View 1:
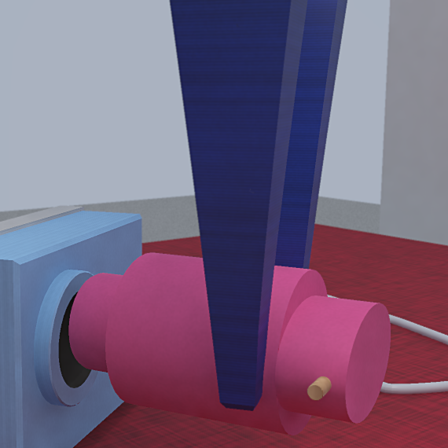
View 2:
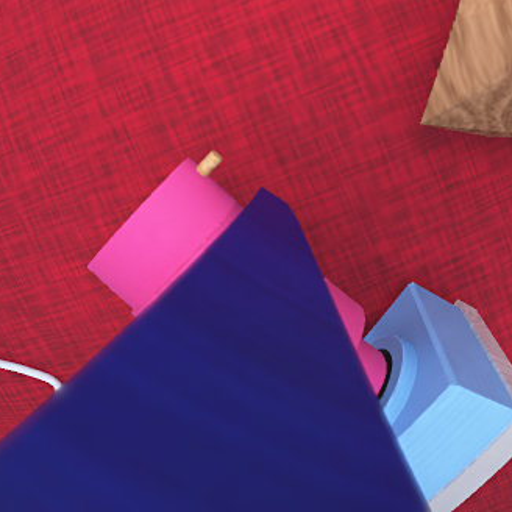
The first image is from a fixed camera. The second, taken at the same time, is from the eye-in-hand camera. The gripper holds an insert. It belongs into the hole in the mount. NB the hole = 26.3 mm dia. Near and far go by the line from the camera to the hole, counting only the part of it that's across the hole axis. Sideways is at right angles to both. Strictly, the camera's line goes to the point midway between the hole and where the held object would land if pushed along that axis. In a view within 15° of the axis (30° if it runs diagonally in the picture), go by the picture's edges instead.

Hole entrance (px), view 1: [80, 338]
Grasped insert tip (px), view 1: [94, 320]
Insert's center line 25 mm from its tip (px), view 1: [179, 333]
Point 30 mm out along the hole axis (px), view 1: [187, 349]
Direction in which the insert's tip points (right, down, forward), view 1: [-0.90, -0.08, 0.43]
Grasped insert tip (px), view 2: [353, 389]
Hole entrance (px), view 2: [362, 388]
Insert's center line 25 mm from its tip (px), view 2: [282, 338]
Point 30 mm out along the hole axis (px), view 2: [270, 340]
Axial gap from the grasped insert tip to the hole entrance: 4.8 mm
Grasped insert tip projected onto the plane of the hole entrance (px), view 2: [368, 397]
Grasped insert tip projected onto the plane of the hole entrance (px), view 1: [77, 318]

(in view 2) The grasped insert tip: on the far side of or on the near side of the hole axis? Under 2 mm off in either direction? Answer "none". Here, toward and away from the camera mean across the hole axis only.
Near side

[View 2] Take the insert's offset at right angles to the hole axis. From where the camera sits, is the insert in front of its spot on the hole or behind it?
in front

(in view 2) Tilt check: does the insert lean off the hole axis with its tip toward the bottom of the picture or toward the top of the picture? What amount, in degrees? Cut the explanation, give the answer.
Down, 7.5°

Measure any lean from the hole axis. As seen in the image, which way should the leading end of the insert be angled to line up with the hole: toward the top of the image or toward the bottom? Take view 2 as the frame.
top

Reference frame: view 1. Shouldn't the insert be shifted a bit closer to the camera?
No
